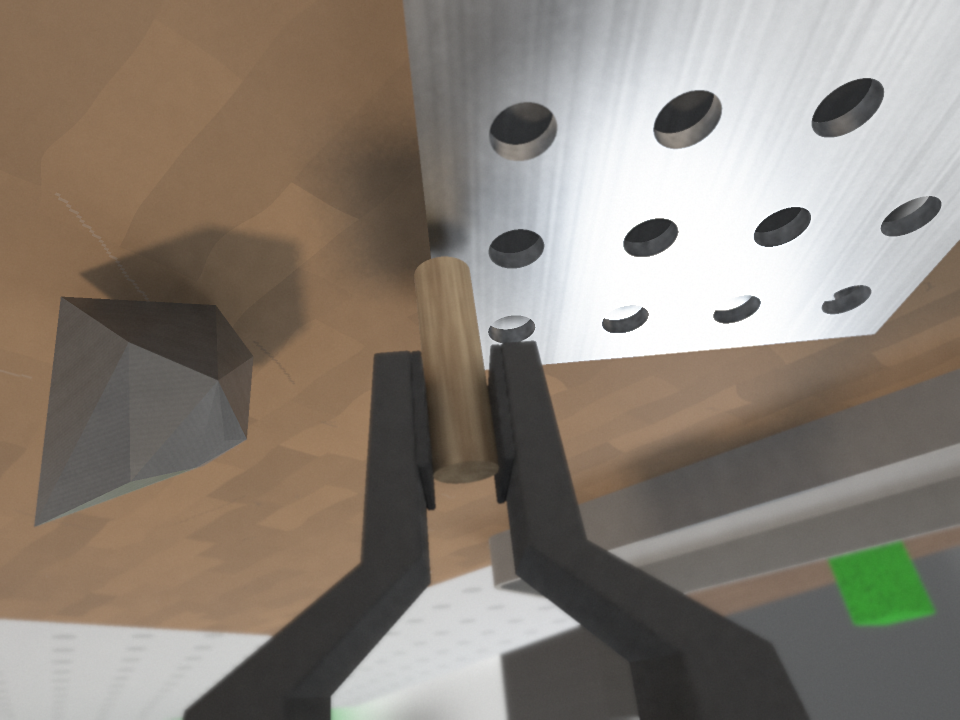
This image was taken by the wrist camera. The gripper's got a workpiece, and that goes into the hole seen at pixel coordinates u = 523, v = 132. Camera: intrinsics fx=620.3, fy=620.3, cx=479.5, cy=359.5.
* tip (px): (442, 274)
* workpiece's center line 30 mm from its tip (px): (465, 458)
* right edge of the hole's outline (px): (557, 127)
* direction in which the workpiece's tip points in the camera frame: [-0.13, -0.87, 0.48]
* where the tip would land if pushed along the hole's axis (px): (440, 256)
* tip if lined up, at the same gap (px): (527, 151)
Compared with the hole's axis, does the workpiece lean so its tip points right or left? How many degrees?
left, 1°
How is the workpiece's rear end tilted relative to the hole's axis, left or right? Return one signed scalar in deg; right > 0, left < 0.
+1
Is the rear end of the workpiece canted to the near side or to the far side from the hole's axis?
far side
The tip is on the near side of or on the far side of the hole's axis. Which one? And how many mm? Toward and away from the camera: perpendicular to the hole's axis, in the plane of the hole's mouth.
far side, 20.5 mm
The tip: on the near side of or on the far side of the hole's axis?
far side
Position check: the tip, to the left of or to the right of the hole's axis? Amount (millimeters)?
left, 14.1 mm
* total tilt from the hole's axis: 5°
